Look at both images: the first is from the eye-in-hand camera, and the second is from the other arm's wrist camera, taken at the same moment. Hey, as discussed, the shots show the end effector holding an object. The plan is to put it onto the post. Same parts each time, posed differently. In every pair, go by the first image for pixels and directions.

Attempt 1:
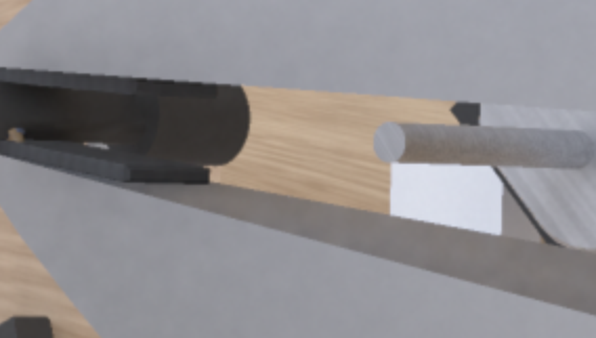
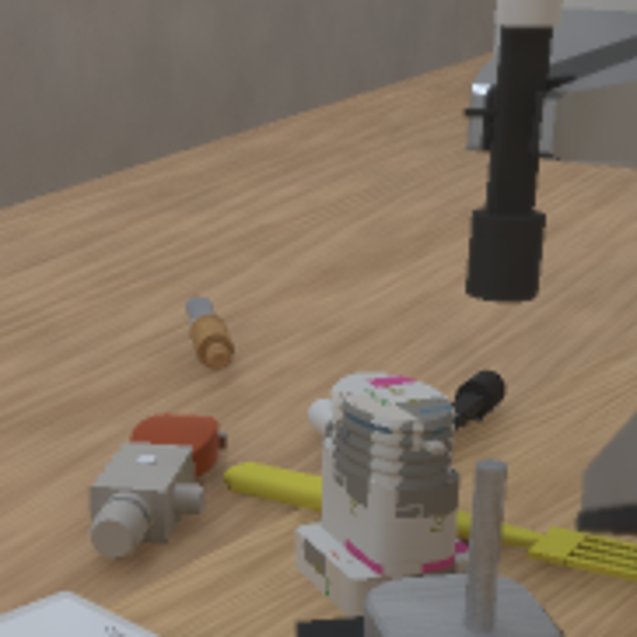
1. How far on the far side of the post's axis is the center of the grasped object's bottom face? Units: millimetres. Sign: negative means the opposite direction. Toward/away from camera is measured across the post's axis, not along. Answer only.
-3.4
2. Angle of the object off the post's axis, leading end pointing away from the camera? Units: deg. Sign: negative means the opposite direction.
3
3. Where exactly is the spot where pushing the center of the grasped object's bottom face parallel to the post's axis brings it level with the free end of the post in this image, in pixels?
(408, 127)
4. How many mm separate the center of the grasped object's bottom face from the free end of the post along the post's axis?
30.1 mm

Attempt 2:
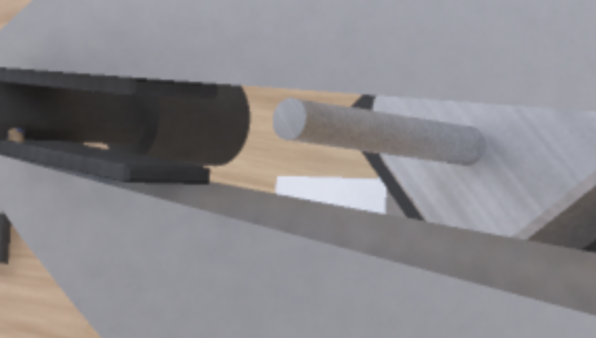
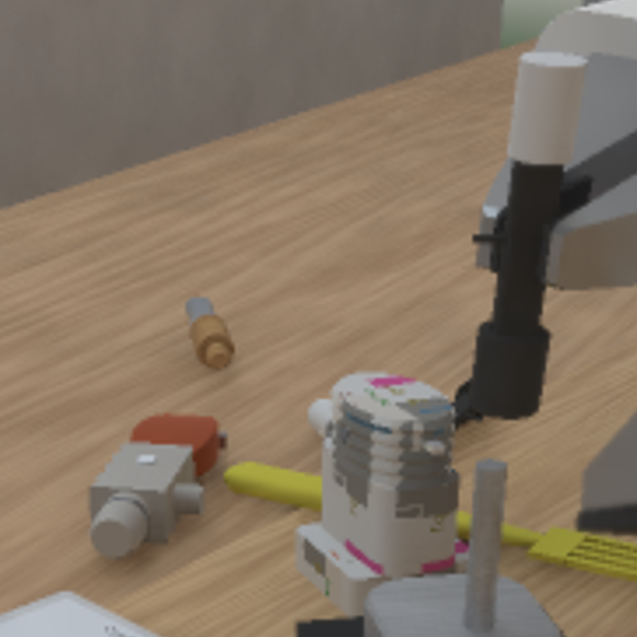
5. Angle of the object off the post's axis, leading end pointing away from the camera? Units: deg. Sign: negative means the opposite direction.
-2
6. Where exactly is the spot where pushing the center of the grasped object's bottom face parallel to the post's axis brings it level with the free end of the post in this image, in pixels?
(287, 129)
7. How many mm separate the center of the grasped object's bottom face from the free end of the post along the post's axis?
11.5 mm

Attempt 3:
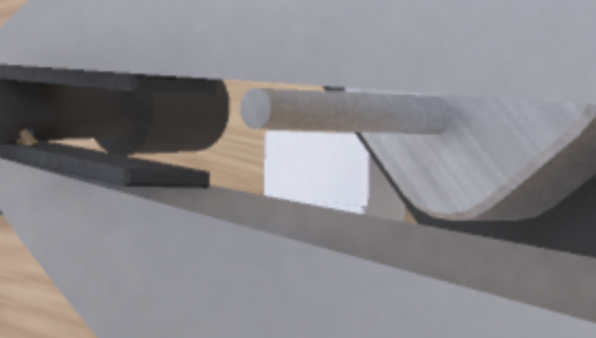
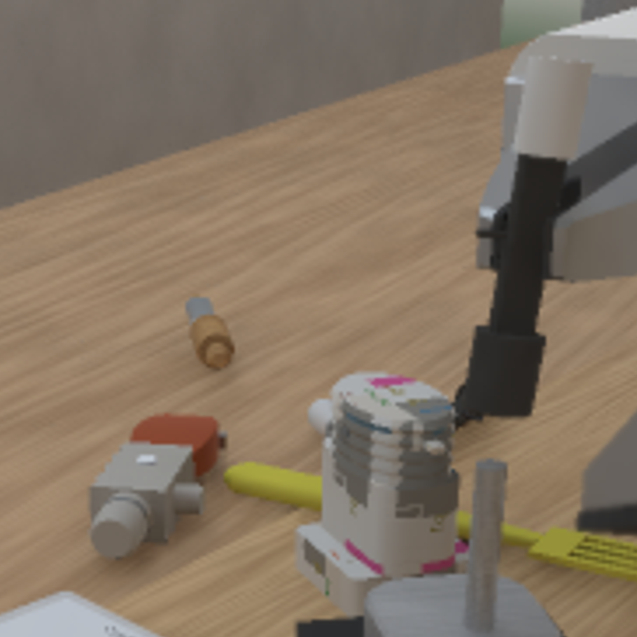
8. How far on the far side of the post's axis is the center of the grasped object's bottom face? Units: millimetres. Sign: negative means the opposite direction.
-0.2
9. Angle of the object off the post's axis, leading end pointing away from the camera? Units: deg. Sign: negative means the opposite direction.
8
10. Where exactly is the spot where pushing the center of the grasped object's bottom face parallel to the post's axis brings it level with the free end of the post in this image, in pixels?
(256, 108)
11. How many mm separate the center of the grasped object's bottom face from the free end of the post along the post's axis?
10.4 mm

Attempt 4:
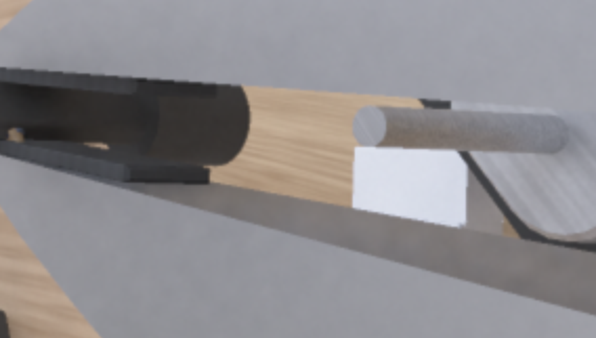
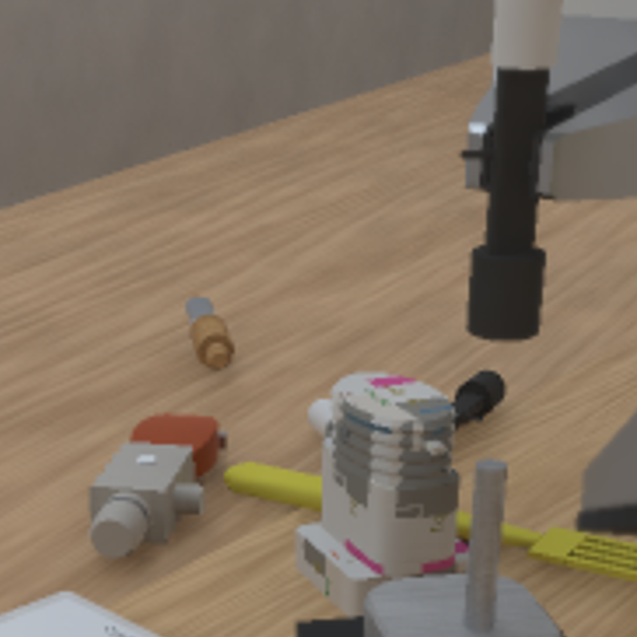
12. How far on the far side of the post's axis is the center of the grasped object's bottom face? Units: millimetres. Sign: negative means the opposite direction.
0.0
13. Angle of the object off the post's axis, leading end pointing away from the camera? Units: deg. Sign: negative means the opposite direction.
0
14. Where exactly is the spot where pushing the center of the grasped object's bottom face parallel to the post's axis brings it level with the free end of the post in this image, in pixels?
(368, 126)
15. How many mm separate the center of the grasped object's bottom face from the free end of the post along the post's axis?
24.7 mm
